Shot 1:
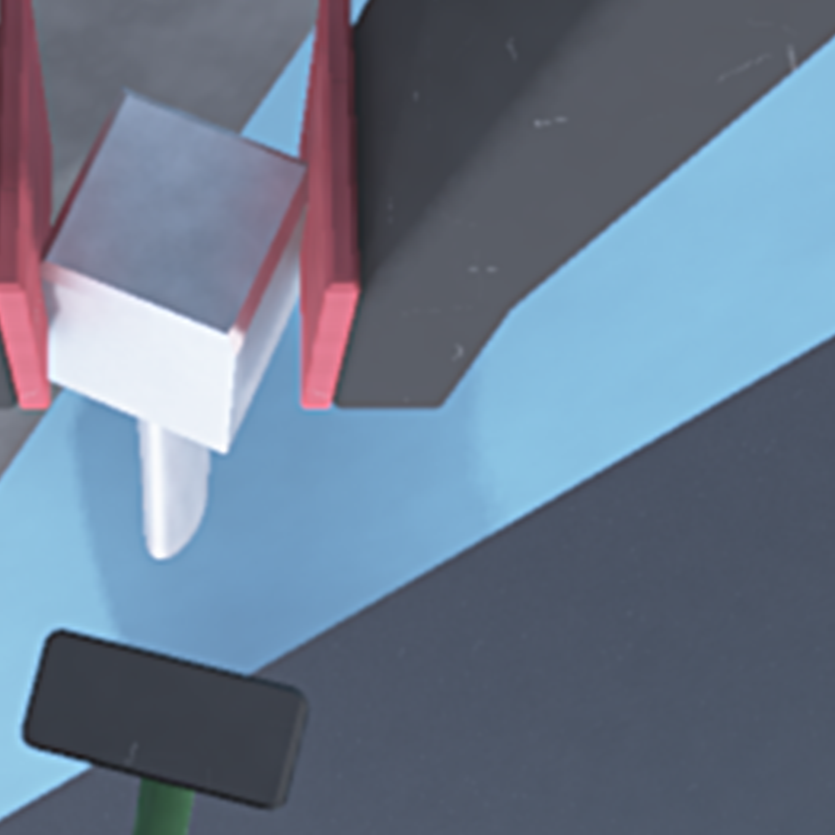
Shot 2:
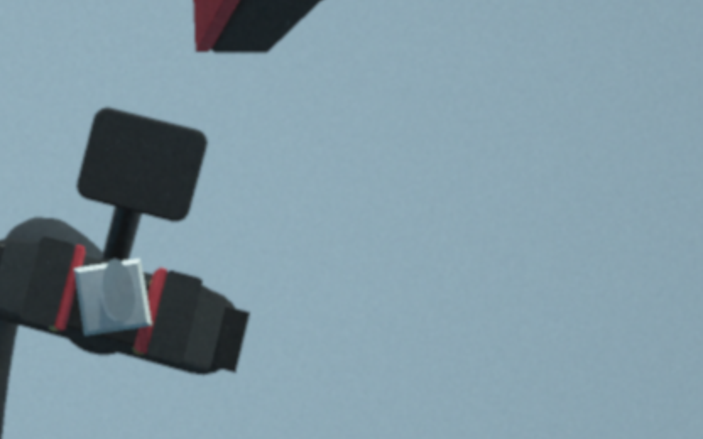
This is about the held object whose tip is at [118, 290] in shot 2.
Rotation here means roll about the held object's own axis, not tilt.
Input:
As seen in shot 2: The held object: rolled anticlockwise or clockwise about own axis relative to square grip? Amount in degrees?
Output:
anticlockwise, 24 degrees

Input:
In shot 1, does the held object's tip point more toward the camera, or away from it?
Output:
away

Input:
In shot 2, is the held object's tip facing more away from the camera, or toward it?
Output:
toward
